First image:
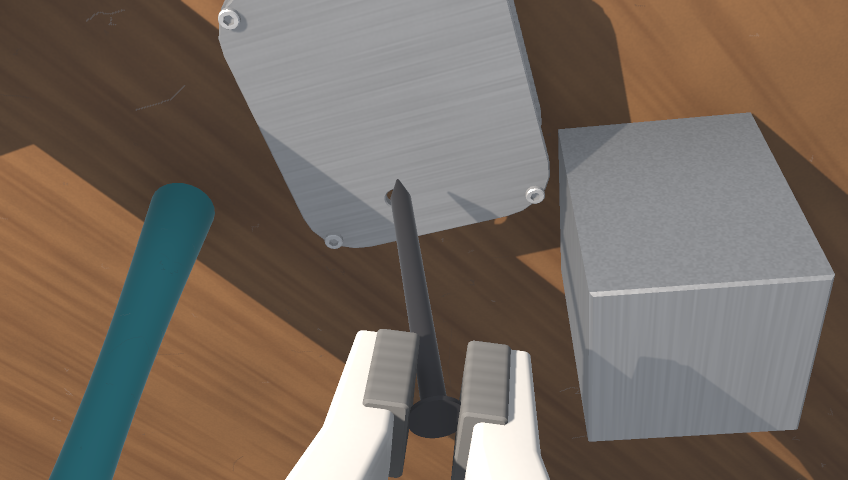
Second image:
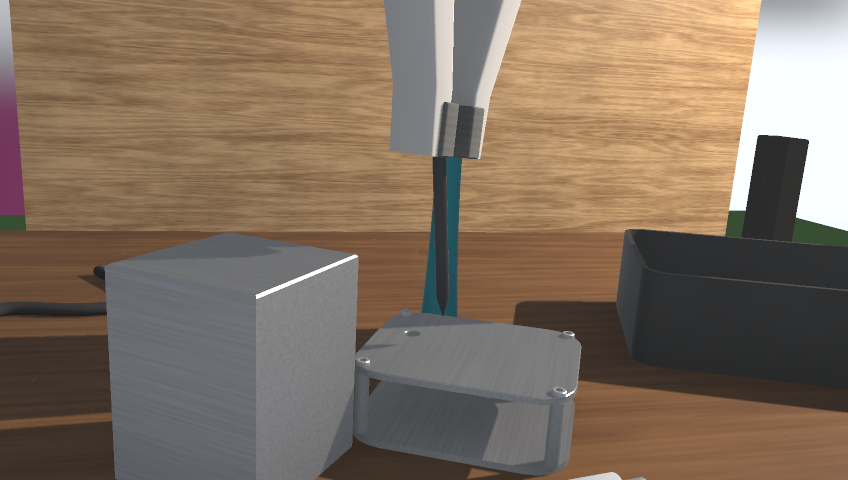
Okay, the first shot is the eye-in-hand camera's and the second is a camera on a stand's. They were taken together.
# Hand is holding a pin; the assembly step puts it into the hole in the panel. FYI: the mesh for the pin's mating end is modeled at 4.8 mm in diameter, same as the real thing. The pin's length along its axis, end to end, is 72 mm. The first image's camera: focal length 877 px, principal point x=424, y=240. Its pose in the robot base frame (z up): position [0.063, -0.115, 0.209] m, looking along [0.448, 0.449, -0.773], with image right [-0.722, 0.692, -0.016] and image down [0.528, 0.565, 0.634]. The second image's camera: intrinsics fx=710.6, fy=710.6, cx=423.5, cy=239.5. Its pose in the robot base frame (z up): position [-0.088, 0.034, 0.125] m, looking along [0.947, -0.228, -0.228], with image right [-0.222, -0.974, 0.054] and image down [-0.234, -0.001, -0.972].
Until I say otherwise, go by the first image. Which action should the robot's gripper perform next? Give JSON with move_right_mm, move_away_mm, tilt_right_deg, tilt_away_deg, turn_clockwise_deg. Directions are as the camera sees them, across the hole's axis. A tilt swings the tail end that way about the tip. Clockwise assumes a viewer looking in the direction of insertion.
{"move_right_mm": 0.2, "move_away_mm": 13.5, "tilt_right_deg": -8, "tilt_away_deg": 0, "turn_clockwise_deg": 0}
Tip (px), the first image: x=397, y=180
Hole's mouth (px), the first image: x=397, y=198
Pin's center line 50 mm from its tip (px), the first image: x=422, y=331
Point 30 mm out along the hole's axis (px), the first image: x=392, y=276
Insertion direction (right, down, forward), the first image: [0.02, -0.63, 0.77]
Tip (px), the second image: x=443, y=315
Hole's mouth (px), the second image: x=412, y=333
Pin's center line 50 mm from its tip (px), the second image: x=439, y=185
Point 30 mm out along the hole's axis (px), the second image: x=416, y=258
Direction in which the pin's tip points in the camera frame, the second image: [0.03, 0.94, 0.33]
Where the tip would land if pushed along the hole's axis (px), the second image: x=441, y=342
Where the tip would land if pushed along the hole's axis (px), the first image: x=399, y=155
